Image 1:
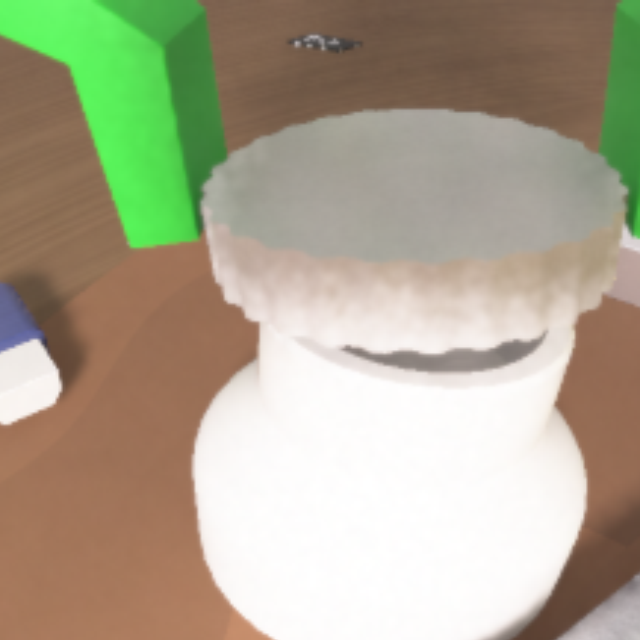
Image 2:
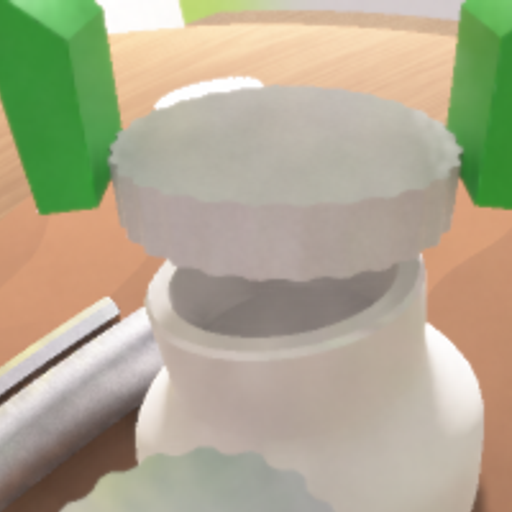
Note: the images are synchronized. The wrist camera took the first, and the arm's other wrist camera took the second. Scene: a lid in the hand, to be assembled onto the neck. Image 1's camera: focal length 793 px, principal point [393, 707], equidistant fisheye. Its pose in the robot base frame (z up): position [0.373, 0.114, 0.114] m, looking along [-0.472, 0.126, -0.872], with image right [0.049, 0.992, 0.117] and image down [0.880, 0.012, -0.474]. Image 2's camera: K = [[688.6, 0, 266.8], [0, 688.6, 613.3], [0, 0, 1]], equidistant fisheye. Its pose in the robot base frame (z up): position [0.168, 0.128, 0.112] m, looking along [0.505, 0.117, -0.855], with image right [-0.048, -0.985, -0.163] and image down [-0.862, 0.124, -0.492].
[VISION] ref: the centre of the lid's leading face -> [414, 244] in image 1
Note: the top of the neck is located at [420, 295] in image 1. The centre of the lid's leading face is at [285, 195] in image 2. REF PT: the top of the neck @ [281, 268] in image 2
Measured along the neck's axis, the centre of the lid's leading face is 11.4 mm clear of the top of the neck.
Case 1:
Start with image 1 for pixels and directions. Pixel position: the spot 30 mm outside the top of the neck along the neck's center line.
[453, 111]
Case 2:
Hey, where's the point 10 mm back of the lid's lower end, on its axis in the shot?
[414, 178]
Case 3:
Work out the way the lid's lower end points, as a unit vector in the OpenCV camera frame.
[0.02, 0.49, 0.87]
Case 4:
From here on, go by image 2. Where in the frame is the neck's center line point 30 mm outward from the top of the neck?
[249, 104]
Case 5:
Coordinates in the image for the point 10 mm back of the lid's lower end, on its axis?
[285, 141]
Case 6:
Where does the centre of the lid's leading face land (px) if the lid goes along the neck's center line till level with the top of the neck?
[295, 252]
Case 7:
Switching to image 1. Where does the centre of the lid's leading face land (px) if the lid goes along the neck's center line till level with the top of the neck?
[404, 311]
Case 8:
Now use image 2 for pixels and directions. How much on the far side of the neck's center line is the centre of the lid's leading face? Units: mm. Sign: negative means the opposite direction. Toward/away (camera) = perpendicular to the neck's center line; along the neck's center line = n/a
4.7
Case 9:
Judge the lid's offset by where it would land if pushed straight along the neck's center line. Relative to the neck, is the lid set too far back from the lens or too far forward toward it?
Too far back from the lens, 4.7 mm.
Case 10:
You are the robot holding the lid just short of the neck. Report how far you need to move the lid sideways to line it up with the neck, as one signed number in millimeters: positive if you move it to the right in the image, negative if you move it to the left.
-2.8 mm
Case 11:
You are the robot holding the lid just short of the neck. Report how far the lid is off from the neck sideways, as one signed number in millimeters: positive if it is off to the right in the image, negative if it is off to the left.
+2.8 mm
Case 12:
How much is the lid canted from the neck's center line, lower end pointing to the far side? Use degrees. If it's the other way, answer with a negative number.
1
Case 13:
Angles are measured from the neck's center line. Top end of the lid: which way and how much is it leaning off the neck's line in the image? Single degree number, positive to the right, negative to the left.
8°
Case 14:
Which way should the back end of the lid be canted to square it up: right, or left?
It should be canted left.
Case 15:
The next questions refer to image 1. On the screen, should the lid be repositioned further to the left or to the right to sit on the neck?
It should be repositioned further to the right.
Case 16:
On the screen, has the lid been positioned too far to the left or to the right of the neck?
It has been positioned too far to the left.
